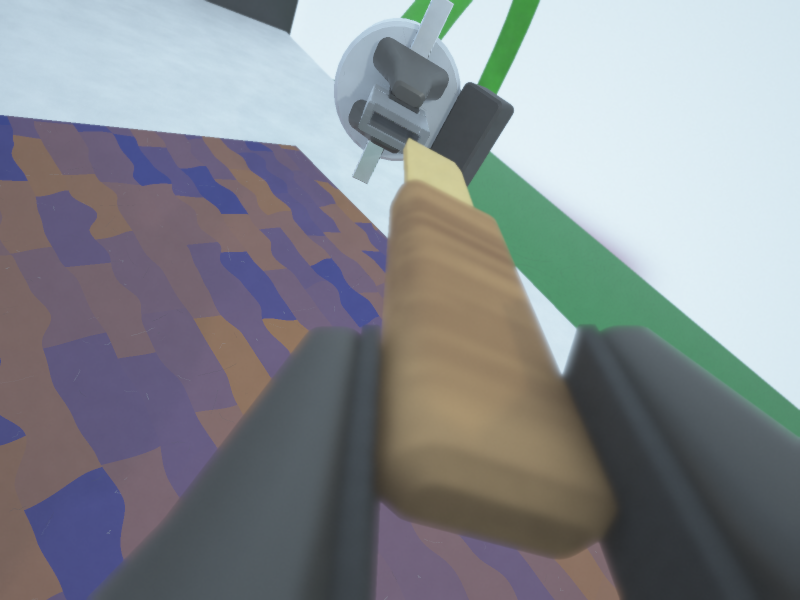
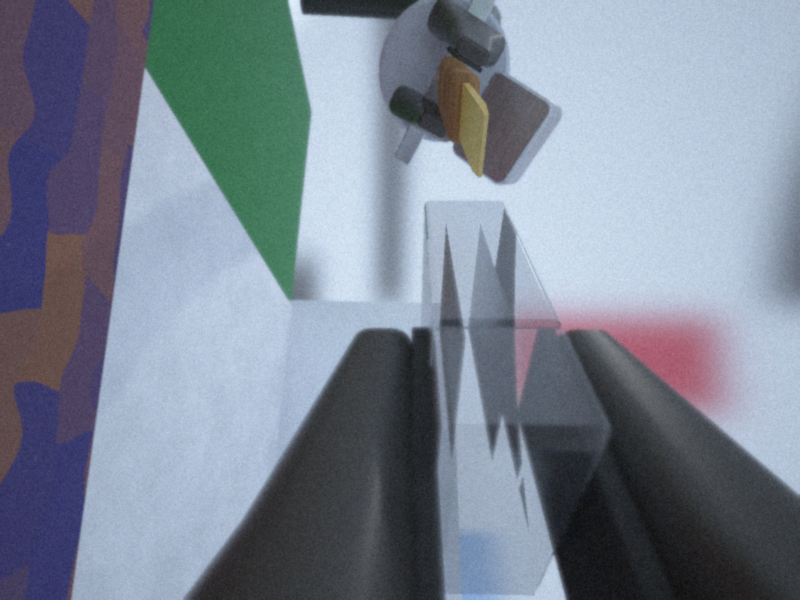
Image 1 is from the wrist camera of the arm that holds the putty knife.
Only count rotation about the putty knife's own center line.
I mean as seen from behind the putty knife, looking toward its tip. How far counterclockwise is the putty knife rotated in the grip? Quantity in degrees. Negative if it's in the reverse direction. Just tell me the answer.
-28
